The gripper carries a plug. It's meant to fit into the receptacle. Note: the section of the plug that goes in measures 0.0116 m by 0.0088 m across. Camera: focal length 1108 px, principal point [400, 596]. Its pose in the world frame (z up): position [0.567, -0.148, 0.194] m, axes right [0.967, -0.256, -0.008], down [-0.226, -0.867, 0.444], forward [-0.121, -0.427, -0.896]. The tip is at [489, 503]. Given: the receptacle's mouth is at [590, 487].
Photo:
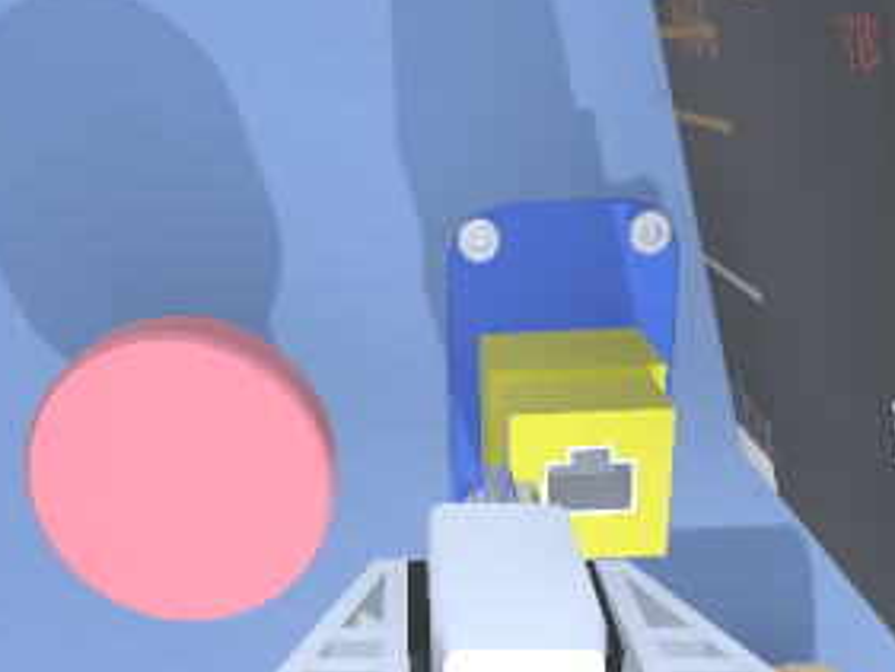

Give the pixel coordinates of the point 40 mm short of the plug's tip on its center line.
[514, 648]
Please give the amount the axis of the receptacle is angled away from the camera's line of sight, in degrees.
23°
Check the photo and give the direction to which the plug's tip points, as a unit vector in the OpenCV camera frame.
[0.01, -0.44, 0.90]
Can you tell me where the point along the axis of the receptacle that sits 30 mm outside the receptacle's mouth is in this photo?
[626, 576]
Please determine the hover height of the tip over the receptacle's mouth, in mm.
11.9 mm
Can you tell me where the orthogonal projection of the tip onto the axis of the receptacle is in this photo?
[602, 518]
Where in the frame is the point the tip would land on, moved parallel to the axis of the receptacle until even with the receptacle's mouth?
[484, 473]
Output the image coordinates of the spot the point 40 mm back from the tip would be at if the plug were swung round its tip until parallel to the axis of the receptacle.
[514, 648]
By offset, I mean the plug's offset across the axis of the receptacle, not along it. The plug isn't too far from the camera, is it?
No, it isn't.
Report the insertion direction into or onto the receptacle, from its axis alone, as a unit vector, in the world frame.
[0.00, 0.00, -1.00]
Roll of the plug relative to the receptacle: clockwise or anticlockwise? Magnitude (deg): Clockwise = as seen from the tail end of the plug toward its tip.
Clockwise, 3°
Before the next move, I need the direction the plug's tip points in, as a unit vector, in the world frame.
[0.00, 0.00, -1.00]
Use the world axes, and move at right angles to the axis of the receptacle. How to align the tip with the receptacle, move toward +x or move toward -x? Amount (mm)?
+x, 14.3 mm
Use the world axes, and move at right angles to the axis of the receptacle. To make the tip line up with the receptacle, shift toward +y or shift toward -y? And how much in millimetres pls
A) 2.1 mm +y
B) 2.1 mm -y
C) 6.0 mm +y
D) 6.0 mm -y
D
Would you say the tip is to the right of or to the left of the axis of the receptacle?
Left
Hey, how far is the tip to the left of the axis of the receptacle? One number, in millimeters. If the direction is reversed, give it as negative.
14.0
